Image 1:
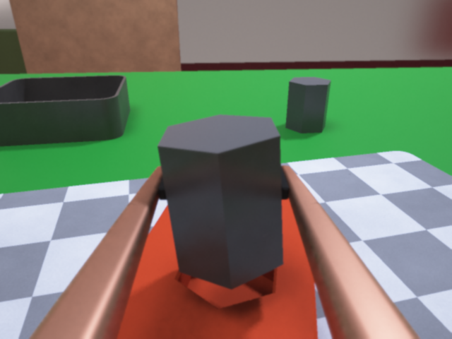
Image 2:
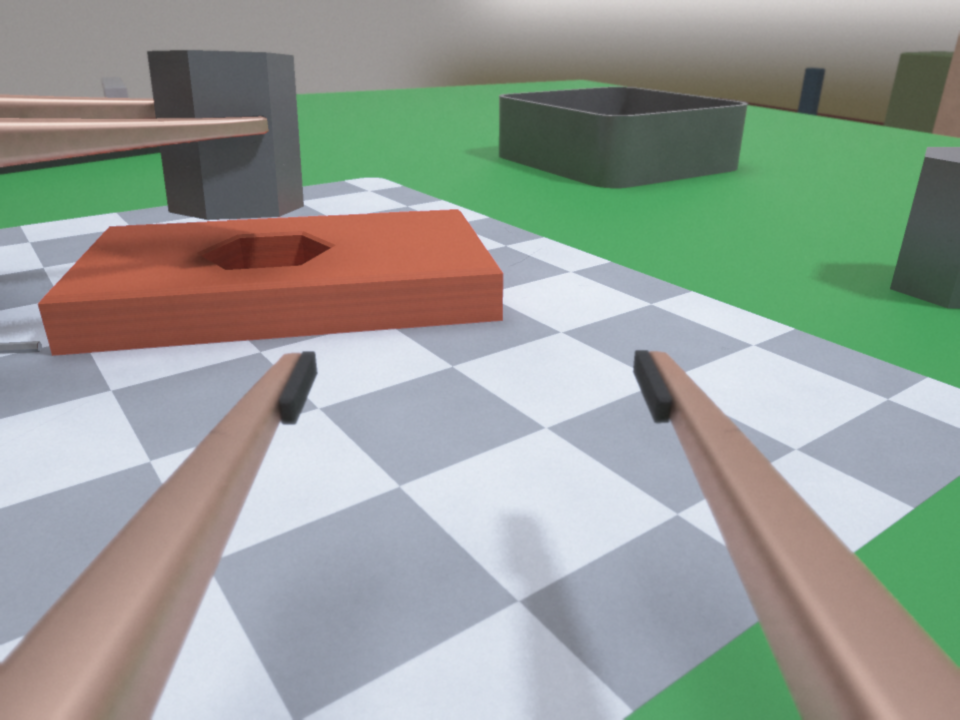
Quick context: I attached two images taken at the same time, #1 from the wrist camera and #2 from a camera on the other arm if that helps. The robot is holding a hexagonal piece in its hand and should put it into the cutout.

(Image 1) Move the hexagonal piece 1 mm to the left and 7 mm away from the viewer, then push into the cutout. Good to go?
Not yet. Swing the hexagonal piece's back end 5° to the right and 3° toward the viewer, pivoting on its bottom. Turn it 11° clockwise, as seen from its back end. Then make that move, and guide it straight in.
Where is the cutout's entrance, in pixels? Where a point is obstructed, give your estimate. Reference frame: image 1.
(228, 265)
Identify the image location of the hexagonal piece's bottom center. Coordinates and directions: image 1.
(230, 249)
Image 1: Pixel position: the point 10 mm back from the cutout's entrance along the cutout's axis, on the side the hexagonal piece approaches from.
(228, 245)
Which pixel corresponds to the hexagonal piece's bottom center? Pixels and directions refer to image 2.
(238, 209)
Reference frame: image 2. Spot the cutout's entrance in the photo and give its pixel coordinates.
(267, 249)
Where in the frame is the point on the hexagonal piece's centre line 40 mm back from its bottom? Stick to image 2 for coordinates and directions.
(224, 67)
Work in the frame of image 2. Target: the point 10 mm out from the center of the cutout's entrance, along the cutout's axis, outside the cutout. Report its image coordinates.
(263, 217)
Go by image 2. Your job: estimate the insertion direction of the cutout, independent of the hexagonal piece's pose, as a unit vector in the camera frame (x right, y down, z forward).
[0.00, 0.90, 0.44]
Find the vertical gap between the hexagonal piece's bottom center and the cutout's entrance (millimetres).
13 mm
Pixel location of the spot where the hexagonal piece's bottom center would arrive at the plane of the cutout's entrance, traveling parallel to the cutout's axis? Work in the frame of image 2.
(244, 252)
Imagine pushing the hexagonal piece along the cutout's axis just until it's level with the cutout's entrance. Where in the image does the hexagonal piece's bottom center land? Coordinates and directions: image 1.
(230, 278)
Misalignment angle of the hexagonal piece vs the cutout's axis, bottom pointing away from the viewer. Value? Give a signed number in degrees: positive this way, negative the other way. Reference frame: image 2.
-5
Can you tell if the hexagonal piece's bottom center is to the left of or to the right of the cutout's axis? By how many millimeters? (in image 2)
Left, 7 mm
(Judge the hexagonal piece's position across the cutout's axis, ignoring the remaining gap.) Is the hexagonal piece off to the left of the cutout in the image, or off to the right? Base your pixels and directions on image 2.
It's off to the left.
